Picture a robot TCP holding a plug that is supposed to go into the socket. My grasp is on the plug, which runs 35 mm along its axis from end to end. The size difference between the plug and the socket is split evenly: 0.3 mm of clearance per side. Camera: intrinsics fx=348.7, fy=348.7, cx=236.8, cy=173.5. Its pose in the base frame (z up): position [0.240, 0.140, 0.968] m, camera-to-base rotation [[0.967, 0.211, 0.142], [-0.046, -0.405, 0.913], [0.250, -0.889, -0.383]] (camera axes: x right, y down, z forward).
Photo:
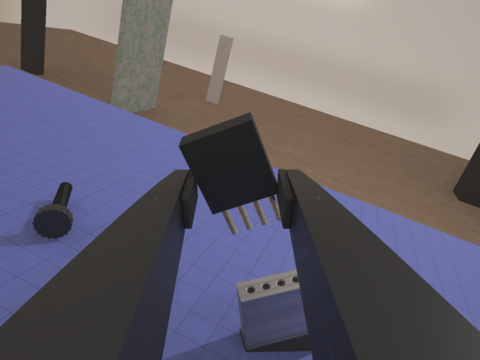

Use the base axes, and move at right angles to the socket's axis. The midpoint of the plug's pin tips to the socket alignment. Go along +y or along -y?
-y
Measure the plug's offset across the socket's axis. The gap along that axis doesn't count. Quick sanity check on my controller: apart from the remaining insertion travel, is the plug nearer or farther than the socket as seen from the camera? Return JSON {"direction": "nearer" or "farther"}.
{"direction": "farther"}
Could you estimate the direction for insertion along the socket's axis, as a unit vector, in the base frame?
[0.33, 0.06, -0.94]
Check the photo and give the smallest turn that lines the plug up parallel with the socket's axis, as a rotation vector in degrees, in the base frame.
[0, 16, 1]
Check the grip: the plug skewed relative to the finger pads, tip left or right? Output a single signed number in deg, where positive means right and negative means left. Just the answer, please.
21
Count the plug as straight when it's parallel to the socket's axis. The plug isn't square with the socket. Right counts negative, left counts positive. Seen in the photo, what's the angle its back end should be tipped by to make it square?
-16°
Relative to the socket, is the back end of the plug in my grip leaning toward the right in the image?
No
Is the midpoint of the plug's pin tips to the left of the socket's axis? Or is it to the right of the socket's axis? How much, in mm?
left, 4 mm
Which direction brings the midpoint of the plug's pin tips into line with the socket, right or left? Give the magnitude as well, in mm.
right, 4 mm
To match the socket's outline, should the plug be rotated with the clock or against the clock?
against
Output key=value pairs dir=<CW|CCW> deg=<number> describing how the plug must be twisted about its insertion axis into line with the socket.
dir=CCW deg=12
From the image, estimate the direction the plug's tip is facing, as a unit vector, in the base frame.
[0.58, 0.06, -0.81]
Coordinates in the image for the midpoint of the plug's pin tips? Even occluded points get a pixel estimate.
(256, 225)
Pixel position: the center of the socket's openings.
(273, 284)
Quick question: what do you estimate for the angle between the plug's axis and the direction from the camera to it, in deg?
55°
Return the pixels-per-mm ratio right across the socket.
3.1
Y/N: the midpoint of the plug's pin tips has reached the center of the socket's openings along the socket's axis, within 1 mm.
no
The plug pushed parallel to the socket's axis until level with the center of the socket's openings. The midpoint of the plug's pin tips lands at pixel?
(260, 269)
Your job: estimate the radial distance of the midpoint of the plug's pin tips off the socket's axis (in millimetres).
8 mm
